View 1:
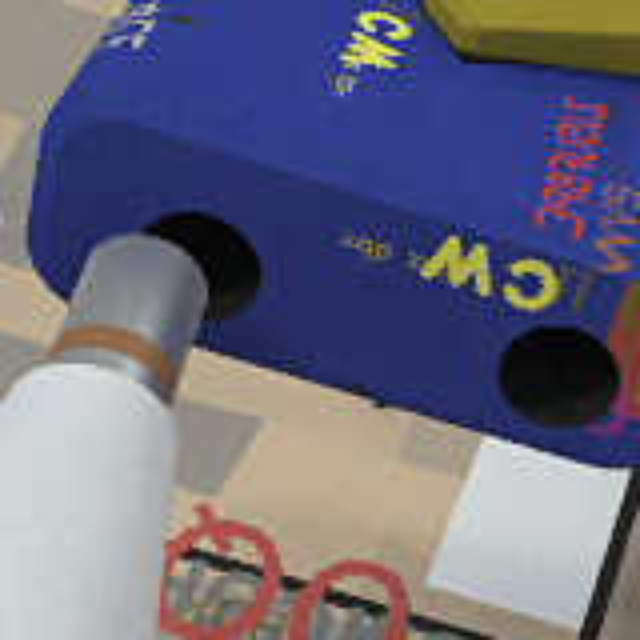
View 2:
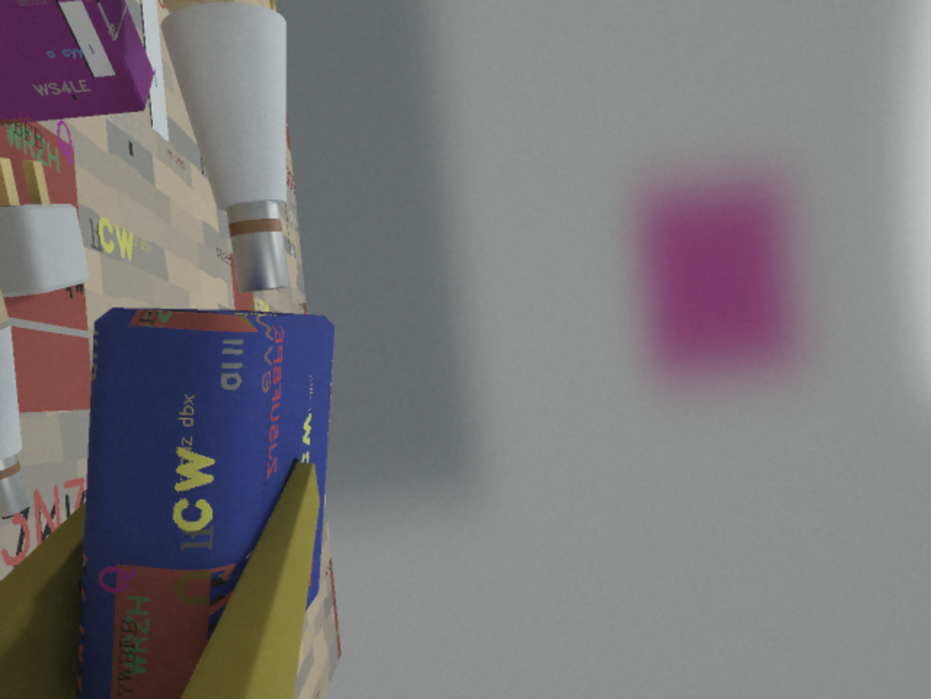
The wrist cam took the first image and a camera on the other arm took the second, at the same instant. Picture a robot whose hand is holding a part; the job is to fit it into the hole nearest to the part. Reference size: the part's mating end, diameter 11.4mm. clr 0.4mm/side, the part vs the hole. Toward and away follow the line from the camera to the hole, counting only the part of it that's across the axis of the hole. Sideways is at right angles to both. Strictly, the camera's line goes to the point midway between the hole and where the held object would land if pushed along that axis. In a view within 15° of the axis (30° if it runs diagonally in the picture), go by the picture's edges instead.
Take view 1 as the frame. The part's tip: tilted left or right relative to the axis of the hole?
left
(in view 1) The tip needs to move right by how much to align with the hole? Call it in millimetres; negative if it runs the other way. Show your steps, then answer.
Tip at [148, 278], hole at [198, 267]
Gap along the axis ≈ 5.1 mm
Pushed straight in, it lands at [163, 251]
Its miss has a component of 39.1 px left
Scale that way ≈ 10.78 px/mm
Offset = 39.1 / 10.78 = 3.6 mm
=> +3.6
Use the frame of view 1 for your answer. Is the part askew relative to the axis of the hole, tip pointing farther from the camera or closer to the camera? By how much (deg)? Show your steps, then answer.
Tip at [148, 278]
30 mm back along its center line: [58, 520]
If it were straight, that would be at [48, 466]
The difference has a component of 50.0 px farther from the camera
At about 9.19 px/mm, that's 50.0 / 9.19 = 5.4 mm
Its rear end leans asin(5.4 / 30) = 10° that way, so its tip points closer to the camera
=> 10° closer
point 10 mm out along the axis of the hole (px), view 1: [171, 322]
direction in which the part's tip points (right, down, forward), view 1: [0.09, -0.73, 0.68]
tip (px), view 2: [265, 289]
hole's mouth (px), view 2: [255, 312]
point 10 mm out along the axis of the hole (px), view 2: [258, 266]
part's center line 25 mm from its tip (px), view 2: [248, 178]
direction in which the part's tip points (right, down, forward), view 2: [0.13, 0.99, 0.07]
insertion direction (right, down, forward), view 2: [-0.07, 1.00, 0.04]
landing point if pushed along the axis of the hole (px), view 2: [263, 312]
